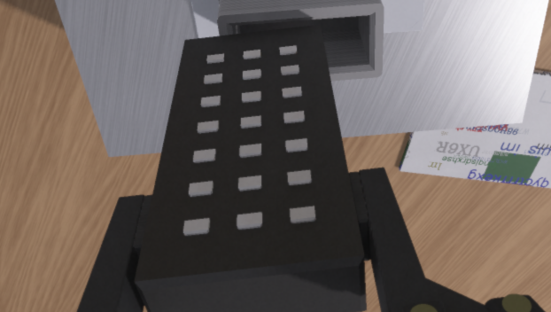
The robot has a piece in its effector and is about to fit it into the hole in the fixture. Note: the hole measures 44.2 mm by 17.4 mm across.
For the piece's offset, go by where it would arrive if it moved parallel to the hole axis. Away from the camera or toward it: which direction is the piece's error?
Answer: Away from the camera.
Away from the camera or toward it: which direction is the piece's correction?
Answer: Toward the camera.
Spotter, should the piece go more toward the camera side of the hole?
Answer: Yes
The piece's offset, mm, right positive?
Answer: -15 mm
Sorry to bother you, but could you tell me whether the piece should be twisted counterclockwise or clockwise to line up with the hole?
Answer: Clockwise
